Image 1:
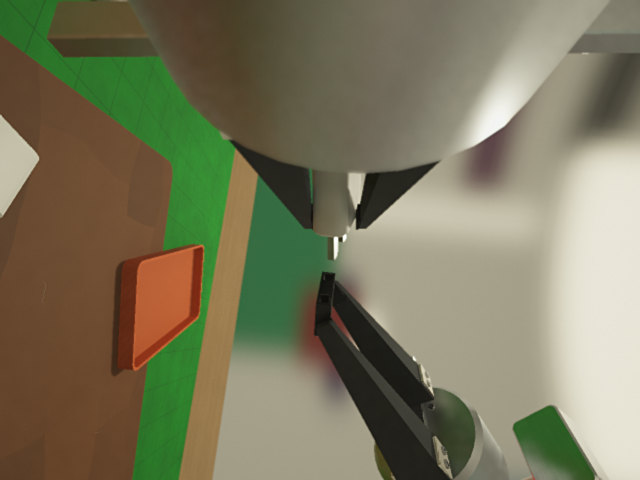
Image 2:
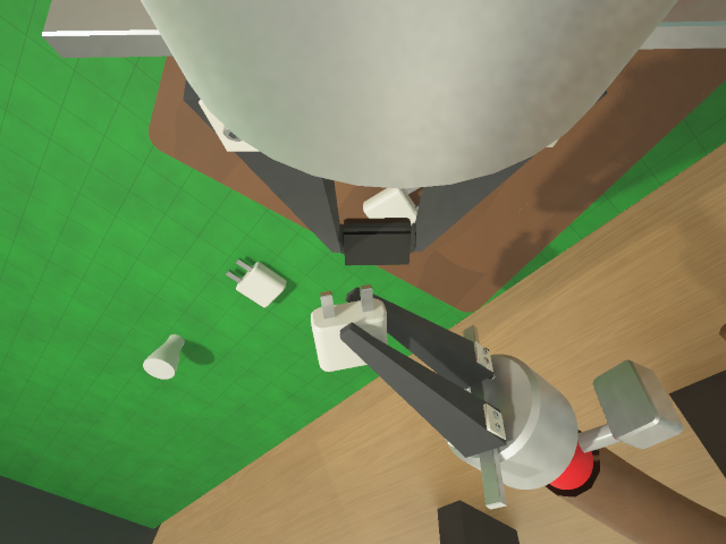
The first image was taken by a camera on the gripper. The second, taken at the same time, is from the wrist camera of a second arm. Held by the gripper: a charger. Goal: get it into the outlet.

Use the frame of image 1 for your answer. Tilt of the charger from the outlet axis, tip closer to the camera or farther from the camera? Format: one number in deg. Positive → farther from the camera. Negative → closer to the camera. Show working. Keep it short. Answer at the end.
Tip at (337, 248)
30 mm back along its center line: (338, 201)
If it were straight, that would be at (341, 200)
The difference has a component of 0.6 px closer to the camera
At about 0.61 px/mm, that's 0.6 / 0.61 = 1.0 mm
Its rear end leans asin(1.0 / 30) = 2° that way, so its tip points farther from the camera
Final answer: 2

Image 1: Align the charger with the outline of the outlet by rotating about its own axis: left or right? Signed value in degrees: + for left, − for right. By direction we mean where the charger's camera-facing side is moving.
-11

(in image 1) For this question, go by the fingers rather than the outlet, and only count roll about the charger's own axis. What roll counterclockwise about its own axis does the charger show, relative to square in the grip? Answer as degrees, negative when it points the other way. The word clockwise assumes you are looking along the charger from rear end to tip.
-16

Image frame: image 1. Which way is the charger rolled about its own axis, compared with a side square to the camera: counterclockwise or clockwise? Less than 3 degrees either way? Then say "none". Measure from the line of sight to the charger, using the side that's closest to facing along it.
Clockwise

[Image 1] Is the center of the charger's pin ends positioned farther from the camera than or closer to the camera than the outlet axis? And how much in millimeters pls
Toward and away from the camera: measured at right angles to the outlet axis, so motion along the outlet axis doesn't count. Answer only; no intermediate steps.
16.4 mm farther

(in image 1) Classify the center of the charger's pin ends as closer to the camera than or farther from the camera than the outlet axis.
Farther
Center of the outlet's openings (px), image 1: (326, 286)
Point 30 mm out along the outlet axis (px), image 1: (330, 239)
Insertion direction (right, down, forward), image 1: [-0.06, 0.89, 0.44]
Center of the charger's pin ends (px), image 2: (346, 290)
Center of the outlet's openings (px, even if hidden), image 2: (376, 260)
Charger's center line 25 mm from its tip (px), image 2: (349, 321)
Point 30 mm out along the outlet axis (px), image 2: (376, 303)
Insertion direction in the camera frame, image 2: [-0.01, -0.79, -0.61]
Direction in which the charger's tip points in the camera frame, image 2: [-0.05, -0.75, -0.66]
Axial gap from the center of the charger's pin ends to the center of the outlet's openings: 16.6 mm
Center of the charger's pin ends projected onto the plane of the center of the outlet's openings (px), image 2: (344, 265)
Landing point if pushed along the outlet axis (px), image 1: (334, 272)
